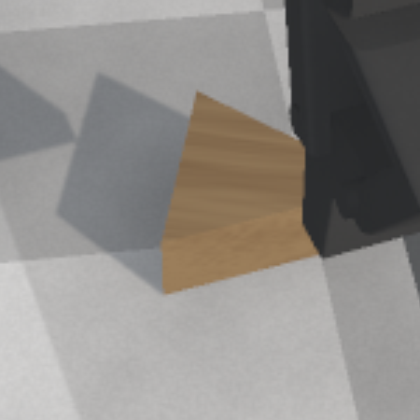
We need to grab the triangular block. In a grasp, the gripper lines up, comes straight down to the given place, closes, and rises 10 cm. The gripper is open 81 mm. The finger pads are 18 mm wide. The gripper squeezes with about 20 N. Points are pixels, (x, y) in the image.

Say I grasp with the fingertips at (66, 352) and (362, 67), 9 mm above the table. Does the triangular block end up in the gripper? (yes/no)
yes
